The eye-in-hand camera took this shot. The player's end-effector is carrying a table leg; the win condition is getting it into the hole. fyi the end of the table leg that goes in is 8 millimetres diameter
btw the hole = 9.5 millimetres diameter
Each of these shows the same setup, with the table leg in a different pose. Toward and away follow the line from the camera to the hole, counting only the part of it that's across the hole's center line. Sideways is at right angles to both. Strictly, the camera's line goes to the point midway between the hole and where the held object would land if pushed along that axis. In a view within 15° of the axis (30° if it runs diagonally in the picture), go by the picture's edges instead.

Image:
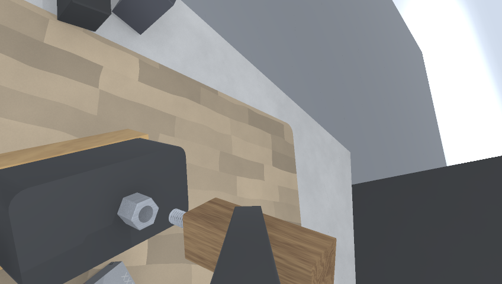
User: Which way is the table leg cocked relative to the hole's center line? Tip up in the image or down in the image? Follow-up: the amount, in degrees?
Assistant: 0°
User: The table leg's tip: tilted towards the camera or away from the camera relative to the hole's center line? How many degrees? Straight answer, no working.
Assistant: 0°
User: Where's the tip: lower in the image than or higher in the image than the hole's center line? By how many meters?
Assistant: 0.0047 m higher
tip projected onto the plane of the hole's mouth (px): [148, 205]

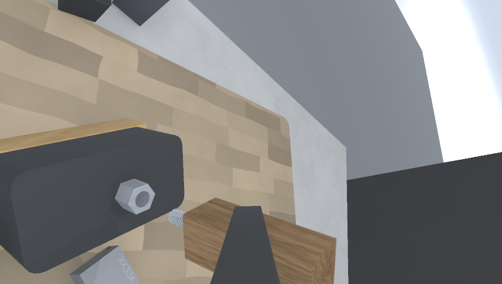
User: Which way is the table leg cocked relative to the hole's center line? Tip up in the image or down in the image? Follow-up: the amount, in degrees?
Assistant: 1° down
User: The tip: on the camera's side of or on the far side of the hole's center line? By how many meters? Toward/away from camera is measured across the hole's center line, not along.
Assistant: 0.0015 m to the camera's side
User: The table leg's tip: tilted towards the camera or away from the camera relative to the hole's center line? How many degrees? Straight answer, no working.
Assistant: 1° away
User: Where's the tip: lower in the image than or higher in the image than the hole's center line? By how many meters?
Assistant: 0.0014 m lower
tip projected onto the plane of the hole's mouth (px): [139, 200]

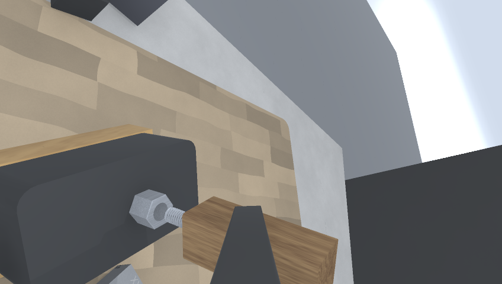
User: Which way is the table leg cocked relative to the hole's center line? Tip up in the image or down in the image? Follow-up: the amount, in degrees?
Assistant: 2° up
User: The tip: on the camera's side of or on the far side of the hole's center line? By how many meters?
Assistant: 0.0002 m to the camera's side
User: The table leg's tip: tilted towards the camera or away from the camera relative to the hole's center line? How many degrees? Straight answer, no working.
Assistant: 2° towards
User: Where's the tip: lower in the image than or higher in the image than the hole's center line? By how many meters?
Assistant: 0.0004 m higher
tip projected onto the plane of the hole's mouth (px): [160, 211]

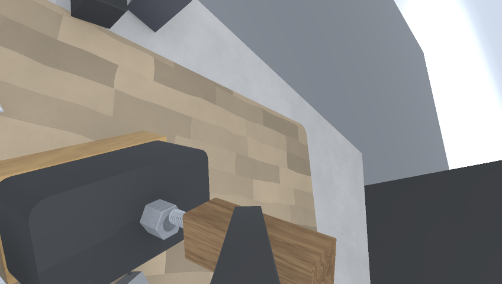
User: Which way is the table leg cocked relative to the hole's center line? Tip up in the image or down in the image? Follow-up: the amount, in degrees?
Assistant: 0°
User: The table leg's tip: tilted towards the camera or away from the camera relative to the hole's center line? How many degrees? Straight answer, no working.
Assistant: 0°
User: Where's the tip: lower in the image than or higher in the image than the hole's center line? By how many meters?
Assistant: 0.0037 m higher
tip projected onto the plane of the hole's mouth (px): [172, 215]

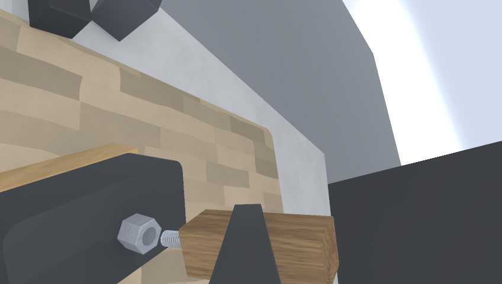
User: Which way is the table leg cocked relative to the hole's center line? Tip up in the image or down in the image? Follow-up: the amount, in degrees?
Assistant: 9° down
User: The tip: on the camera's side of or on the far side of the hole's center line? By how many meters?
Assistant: 0.0010 m to the camera's side
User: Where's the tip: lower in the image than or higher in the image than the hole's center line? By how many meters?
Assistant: 0.0017 m higher
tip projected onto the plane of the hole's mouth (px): [149, 232]

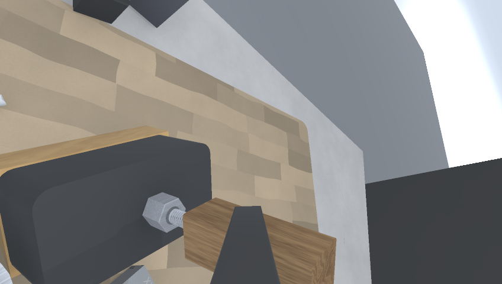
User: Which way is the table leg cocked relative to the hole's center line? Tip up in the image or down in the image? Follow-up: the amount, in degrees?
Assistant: 0°
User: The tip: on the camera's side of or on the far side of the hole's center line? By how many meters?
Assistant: 0.0000 m
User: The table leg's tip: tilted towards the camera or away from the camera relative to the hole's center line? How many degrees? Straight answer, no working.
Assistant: 0°
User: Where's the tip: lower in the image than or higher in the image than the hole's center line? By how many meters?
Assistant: 0.0000 m
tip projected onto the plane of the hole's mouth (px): [173, 215]

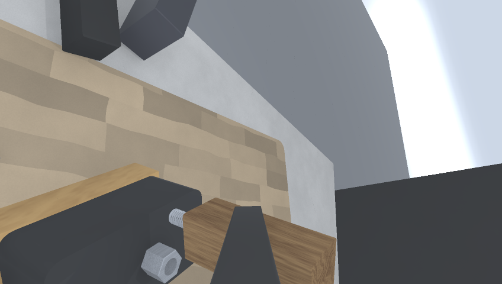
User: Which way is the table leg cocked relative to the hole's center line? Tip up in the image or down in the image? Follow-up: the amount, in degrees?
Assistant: 1° up
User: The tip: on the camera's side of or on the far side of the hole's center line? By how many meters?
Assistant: 0.0219 m to the camera's side
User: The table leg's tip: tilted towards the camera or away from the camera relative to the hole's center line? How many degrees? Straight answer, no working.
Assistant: 6° away
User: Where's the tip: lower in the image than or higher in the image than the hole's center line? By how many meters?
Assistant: 0.0236 m higher
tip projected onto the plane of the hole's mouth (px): [168, 213]

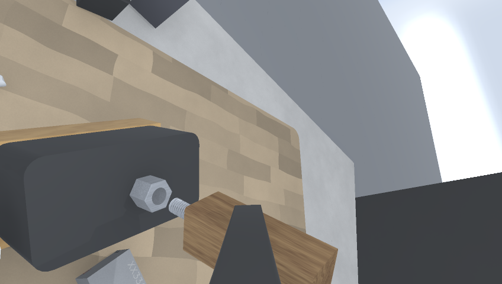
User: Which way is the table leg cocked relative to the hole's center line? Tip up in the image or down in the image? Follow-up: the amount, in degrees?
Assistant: 6° up
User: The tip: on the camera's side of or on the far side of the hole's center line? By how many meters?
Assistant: 0.0006 m to the camera's side
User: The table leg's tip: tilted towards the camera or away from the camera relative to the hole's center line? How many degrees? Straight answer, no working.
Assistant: 4° towards
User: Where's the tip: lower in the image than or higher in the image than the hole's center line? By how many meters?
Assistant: 0.0014 m lower
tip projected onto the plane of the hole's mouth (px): [157, 198]
